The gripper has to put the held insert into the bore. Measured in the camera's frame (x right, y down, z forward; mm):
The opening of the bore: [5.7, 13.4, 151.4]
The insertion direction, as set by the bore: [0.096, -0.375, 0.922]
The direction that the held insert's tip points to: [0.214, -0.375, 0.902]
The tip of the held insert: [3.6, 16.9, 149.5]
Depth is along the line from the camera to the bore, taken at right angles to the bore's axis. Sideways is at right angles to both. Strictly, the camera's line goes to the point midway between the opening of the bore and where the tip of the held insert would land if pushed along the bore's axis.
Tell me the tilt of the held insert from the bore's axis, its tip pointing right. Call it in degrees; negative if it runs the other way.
7
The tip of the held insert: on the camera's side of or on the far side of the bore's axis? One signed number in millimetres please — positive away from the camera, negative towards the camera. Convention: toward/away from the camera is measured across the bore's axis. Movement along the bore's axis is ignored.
2.7
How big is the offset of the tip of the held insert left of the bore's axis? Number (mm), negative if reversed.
1.4
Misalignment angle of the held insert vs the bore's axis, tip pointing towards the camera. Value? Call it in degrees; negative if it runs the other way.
1
